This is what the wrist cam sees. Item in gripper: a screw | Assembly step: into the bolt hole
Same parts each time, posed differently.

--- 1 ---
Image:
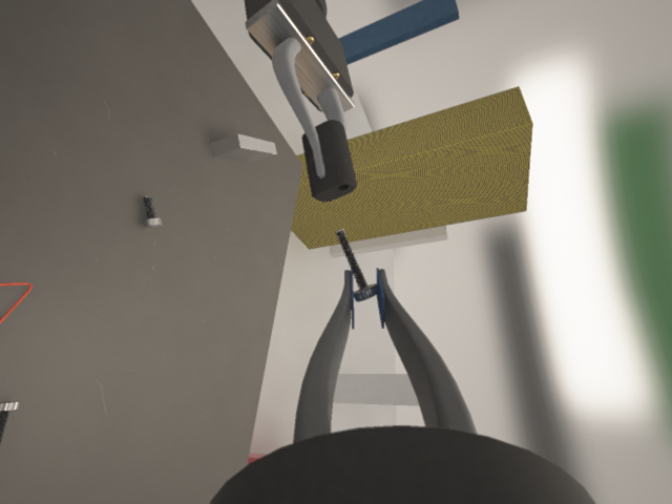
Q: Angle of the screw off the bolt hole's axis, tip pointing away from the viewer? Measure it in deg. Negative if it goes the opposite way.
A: -17

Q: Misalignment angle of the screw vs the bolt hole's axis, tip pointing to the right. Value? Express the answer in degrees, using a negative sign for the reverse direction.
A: -12

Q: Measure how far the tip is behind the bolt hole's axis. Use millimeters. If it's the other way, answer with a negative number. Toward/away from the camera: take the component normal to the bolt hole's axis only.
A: 2.5
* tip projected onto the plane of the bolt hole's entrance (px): (331,192)

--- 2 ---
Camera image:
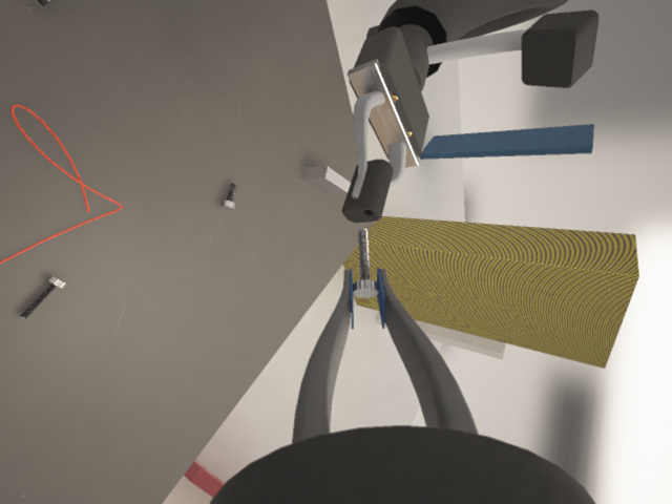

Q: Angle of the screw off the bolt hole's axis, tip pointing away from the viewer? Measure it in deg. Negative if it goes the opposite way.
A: 2

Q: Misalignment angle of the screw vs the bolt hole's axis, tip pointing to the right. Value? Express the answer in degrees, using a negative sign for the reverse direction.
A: -16

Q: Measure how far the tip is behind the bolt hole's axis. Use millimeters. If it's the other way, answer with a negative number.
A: -6.8
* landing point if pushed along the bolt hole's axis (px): (369,206)

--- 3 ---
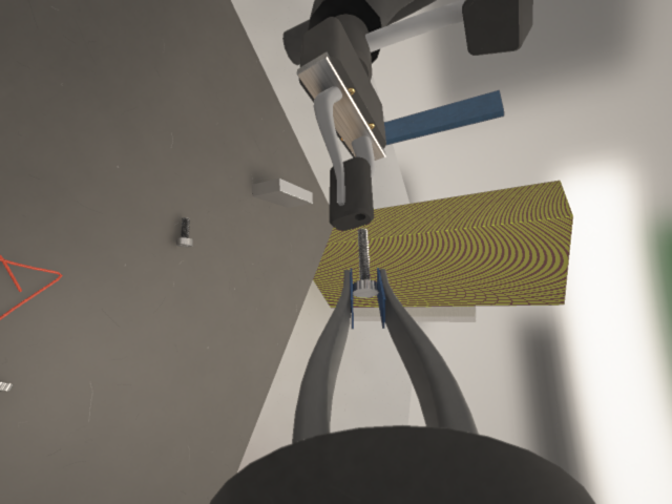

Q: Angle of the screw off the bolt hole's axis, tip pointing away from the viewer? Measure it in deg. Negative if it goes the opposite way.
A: 0

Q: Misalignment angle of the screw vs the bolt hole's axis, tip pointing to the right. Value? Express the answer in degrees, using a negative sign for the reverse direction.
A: 0

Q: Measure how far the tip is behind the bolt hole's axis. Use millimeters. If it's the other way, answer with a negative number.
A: 7.7
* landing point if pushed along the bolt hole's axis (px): (362,224)
